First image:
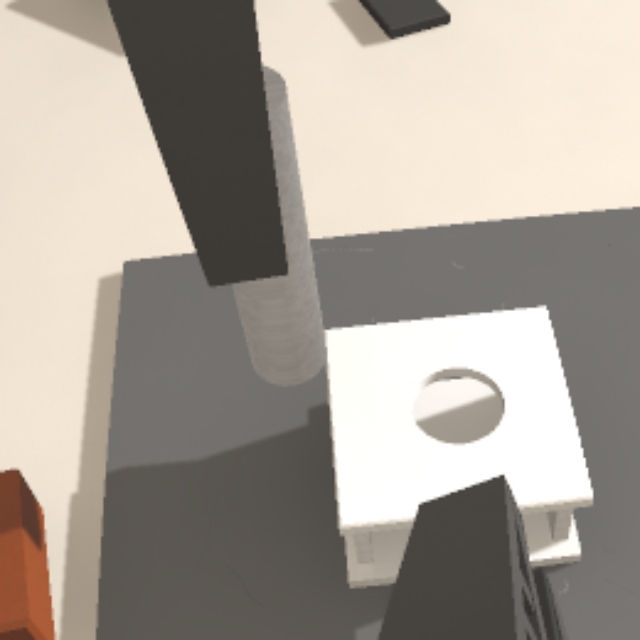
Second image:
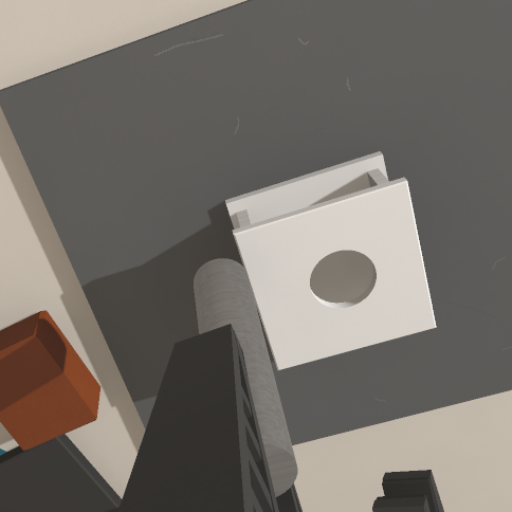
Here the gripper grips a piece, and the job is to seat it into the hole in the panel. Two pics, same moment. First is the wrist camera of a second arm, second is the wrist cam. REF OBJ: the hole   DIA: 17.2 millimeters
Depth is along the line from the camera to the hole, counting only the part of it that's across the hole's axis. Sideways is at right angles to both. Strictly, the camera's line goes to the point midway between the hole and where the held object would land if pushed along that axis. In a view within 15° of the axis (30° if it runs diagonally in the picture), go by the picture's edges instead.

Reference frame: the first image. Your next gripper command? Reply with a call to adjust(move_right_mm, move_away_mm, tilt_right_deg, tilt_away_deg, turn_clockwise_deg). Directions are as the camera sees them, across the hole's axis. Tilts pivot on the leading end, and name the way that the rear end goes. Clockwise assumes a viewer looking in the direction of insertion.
adjust(29.9, -12.0, 0, 3, 0)

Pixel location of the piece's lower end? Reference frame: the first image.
(289, 354)

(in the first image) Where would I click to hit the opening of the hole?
(457, 404)

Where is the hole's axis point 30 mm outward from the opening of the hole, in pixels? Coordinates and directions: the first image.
(457, 294)

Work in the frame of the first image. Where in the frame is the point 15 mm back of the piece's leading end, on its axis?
(278, 304)

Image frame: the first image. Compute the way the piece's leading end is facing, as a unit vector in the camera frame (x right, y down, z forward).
[0.06, 0.59, 0.81]

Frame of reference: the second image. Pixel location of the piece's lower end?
(221, 282)

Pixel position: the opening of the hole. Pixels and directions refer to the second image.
(343, 279)

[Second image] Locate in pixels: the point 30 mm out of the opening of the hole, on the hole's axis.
(375, 344)

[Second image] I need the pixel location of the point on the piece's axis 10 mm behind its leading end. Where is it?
(225, 304)

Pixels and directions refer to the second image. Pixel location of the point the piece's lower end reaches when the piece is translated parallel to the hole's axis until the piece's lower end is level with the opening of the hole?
(219, 273)

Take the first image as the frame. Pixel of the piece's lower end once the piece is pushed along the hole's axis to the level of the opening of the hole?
(292, 370)
